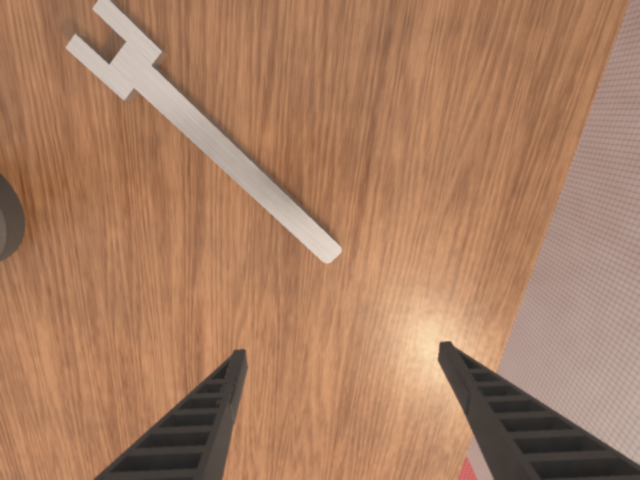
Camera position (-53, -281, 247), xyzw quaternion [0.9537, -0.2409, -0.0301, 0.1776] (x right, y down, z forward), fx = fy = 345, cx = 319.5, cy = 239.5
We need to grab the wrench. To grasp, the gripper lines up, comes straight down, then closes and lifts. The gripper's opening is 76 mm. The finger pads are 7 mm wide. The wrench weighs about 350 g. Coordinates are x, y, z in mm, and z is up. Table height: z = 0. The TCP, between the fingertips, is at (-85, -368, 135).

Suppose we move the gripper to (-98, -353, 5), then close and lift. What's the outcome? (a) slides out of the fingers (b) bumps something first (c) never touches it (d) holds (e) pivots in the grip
e

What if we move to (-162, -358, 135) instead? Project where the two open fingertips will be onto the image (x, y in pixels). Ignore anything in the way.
(78, 416) and (260, 408)

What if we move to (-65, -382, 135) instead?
(310, 363) and (498, 355)

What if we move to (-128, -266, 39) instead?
(117, 150) and (249, 146)

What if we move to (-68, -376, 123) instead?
(297, 336) and (473, 329)

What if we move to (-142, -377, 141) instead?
(139, 440) and (324, 432)

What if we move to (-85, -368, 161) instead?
(233, 412) and (465, 402)

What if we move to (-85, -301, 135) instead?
(139, 216) and (367, 209)
